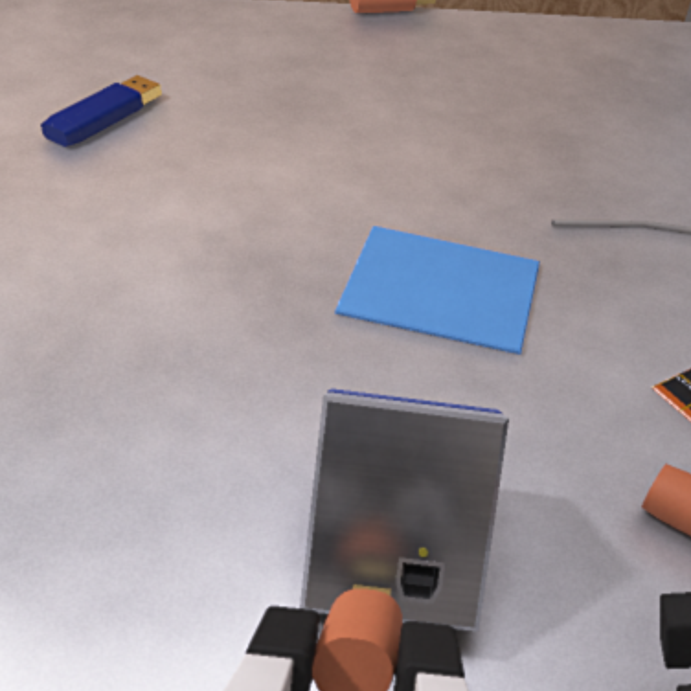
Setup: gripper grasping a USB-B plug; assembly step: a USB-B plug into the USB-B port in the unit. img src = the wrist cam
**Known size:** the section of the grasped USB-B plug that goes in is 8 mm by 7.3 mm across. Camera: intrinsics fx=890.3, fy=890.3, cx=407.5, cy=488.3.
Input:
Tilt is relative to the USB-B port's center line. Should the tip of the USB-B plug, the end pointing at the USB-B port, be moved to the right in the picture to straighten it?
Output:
No

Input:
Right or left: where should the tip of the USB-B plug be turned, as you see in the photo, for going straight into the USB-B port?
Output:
left

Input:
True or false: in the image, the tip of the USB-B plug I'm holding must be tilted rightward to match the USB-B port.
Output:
False

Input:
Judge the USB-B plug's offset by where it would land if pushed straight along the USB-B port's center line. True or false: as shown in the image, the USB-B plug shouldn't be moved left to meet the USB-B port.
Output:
True

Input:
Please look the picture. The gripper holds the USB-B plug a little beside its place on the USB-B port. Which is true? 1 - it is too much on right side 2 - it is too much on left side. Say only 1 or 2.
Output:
2

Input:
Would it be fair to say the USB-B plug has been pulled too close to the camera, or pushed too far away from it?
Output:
pushed

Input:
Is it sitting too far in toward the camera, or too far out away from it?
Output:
Too far out away from it
